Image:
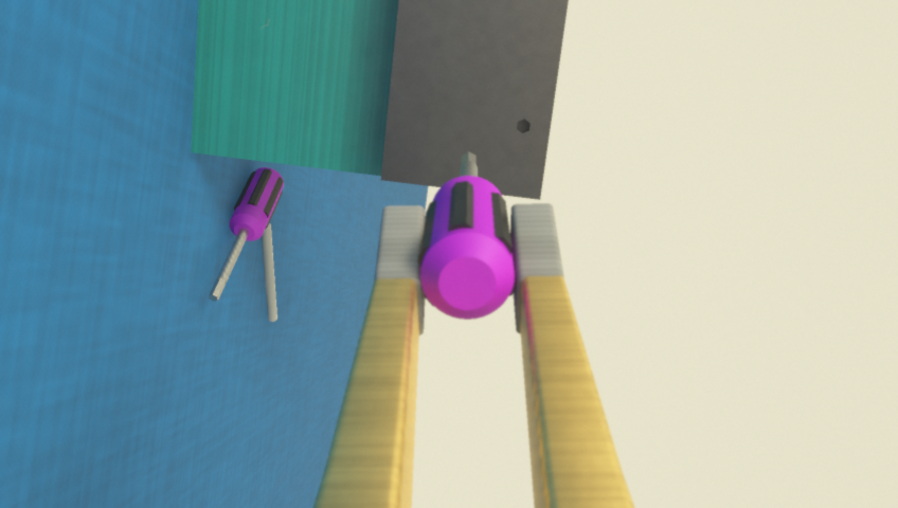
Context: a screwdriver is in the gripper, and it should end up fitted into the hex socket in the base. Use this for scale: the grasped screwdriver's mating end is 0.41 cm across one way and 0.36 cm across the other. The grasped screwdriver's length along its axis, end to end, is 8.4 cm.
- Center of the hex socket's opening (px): (523, 126)
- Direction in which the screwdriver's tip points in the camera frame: [0.03, -0.34, 0.94]
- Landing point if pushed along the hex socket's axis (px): (475, 137)
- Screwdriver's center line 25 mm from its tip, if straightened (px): (465, 170)
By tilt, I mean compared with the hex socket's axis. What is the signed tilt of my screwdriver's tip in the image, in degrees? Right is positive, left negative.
-2°
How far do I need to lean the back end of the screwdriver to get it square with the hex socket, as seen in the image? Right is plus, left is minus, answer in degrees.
-2°
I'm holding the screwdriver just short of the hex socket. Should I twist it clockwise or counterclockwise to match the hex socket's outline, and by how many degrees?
Clockwise, 8 degrees.
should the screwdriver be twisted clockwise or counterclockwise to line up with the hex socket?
clockwise
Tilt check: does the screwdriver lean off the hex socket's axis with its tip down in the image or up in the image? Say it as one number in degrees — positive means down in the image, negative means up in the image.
-8
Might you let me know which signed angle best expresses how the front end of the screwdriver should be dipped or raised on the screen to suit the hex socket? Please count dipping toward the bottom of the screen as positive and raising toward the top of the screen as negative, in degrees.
+8°
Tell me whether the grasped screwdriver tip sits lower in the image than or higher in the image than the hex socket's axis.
Lower
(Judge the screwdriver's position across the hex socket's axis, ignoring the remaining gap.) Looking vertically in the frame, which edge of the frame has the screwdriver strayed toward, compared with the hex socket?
The bottom edge
